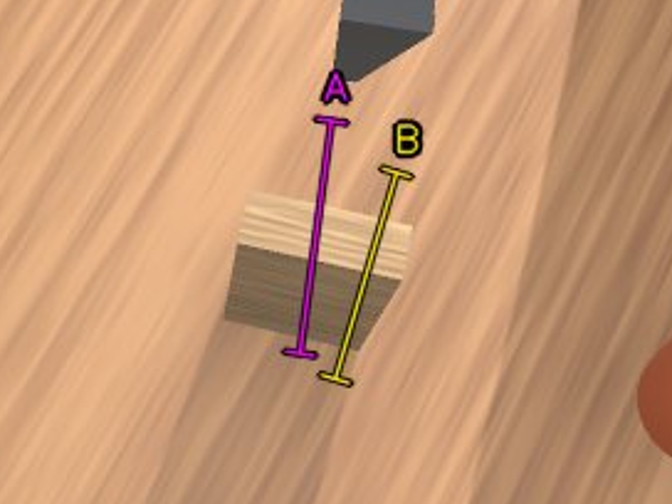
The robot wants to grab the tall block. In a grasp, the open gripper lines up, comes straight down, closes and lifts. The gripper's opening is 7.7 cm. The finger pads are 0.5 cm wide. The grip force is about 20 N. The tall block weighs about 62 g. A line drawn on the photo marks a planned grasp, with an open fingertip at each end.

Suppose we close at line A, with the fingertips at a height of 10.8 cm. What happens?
The fingers miss it, and close on air.
